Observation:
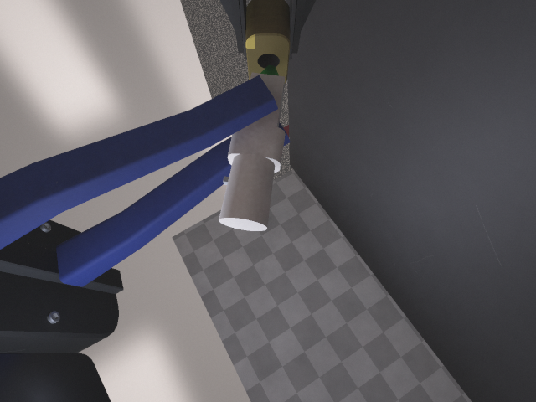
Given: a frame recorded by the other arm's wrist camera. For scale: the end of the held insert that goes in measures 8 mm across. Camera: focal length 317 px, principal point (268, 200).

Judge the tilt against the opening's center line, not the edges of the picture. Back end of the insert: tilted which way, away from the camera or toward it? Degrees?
Toward the camera, 2.7°
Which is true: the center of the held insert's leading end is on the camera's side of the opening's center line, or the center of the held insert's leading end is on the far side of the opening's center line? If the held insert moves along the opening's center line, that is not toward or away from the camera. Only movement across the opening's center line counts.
Far side
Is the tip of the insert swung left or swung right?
It's swung right.
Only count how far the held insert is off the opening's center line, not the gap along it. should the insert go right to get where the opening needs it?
no
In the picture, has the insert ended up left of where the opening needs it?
No
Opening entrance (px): (268, 61)
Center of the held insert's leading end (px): (271, 68)
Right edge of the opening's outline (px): (279, 61)
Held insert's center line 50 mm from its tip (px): (250, 185)
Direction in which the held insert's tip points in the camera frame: [0.15, -0.94, 0.30]
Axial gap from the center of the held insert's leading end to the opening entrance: 0.4 mm
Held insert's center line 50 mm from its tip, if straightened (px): (271, 188)
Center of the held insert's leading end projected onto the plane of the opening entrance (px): (271, 67)
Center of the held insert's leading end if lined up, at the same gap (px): (268, 62)
